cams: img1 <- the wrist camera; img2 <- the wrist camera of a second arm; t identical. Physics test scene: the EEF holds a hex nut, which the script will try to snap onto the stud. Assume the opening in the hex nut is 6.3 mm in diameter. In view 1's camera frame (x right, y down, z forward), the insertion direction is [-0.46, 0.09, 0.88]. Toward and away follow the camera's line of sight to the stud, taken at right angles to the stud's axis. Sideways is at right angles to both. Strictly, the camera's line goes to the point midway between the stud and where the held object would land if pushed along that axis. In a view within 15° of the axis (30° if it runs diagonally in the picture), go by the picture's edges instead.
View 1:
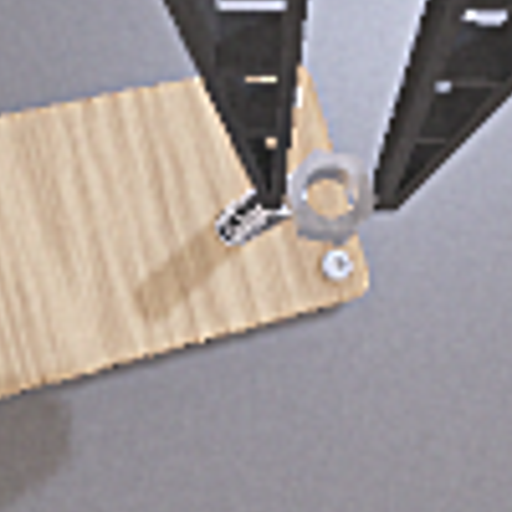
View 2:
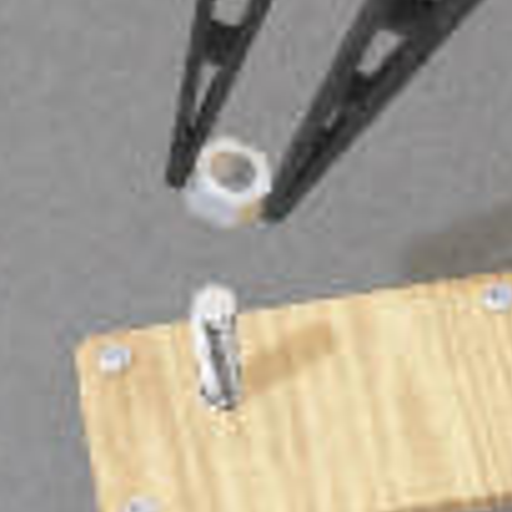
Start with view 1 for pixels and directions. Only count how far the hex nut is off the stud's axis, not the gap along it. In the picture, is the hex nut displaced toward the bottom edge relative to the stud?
Yes
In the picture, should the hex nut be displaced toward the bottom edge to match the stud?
No
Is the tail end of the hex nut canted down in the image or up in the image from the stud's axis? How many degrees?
14.0° up
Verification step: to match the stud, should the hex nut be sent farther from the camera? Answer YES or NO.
YES
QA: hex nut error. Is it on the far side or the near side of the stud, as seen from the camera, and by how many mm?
Near side, 3.8 mm
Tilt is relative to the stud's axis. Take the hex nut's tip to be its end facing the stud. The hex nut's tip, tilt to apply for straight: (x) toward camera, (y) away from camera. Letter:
x
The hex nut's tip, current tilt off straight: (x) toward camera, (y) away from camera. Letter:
y
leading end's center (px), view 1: [327, 204]
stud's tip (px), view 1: [287, 193]
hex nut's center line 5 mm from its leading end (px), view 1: [330, 191]
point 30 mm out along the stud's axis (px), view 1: [390, 129]
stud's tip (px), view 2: [213, 301]
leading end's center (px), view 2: [221, 194]
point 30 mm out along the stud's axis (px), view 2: [200, 142]
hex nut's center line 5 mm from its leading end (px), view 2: [232, 171]
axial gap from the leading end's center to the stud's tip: 0.0152 m
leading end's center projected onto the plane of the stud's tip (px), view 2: [227, 272]
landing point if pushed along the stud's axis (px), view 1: [280, 231]
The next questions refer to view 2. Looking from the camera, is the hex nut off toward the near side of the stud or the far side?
Far side
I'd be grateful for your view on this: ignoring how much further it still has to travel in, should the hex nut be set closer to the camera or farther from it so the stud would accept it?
closer
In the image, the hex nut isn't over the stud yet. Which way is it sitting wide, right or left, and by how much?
Right, 2.1 mm
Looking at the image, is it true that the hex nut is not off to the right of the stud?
No
